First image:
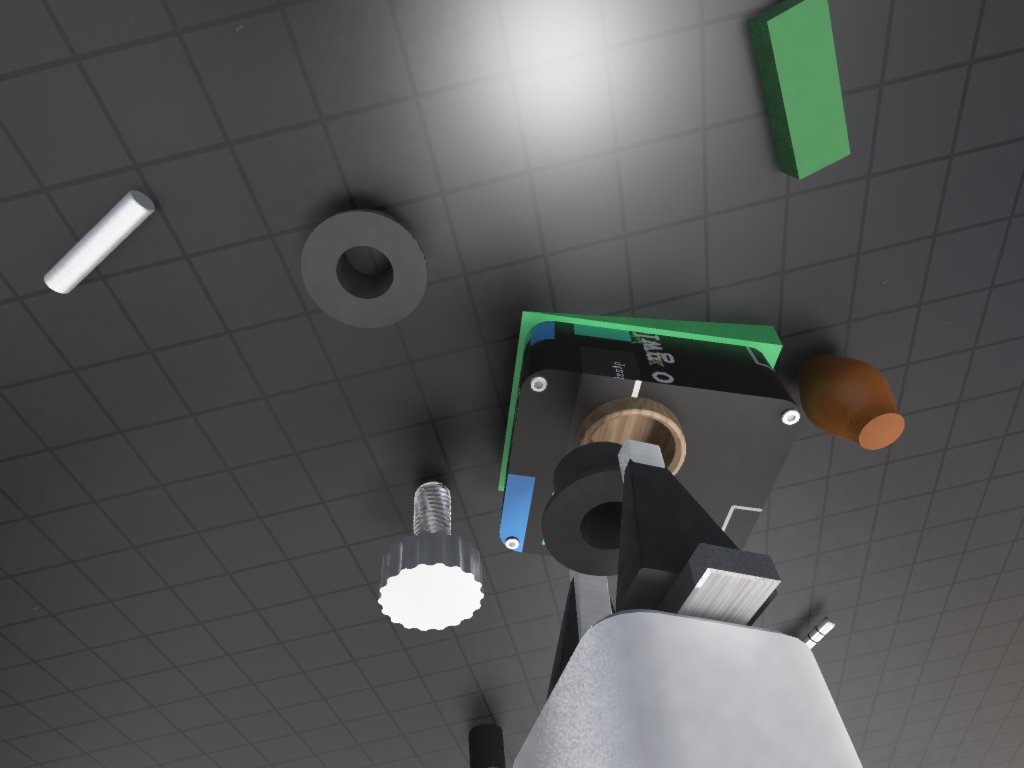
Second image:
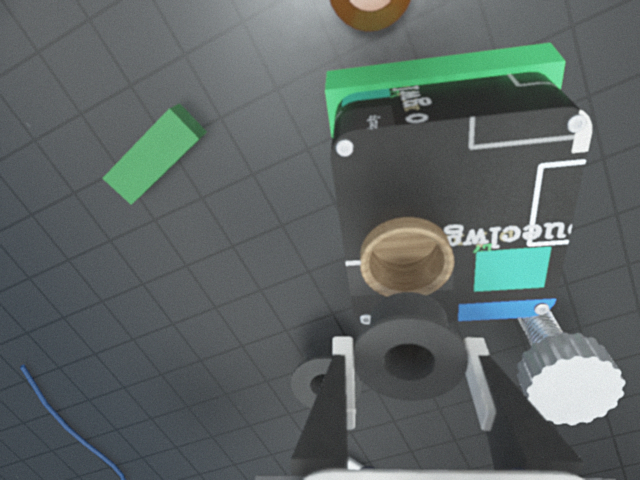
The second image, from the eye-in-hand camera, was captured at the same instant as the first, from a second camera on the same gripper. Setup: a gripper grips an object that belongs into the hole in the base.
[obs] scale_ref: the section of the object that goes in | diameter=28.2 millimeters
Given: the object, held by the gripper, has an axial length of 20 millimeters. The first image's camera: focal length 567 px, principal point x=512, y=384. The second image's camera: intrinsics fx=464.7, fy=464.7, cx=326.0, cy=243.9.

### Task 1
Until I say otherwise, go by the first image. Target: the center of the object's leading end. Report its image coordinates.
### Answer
x=598, y=479
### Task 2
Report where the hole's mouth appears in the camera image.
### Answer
x=631, y=453
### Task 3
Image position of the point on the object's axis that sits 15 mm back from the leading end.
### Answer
x=607, y=513
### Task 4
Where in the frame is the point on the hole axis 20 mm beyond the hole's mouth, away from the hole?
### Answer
x=639, y=495
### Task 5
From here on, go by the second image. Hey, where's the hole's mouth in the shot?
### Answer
x=406, y=266
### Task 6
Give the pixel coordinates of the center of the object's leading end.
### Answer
x=408, y=322
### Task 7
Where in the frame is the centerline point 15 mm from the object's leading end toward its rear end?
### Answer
x=408, y=351
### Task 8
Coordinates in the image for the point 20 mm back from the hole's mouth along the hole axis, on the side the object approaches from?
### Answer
x=411, y=303
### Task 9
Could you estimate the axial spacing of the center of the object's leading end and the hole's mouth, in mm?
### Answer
16.9
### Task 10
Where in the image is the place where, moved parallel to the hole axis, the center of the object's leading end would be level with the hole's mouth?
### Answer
x=404, y=290
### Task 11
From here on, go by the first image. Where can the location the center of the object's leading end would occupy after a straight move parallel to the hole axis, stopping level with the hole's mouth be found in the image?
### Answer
x=595, y=445
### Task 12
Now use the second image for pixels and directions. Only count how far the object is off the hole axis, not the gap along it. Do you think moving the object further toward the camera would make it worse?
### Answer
No
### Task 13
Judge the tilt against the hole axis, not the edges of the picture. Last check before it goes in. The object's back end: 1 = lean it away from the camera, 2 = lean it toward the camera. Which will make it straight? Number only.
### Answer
1
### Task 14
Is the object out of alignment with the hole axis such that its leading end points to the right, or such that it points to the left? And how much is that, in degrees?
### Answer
3 degrees right
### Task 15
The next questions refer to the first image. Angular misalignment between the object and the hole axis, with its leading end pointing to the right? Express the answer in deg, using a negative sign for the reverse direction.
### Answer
-6
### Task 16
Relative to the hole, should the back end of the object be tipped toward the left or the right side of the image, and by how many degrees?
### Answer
Toward the left side, 6 degrees
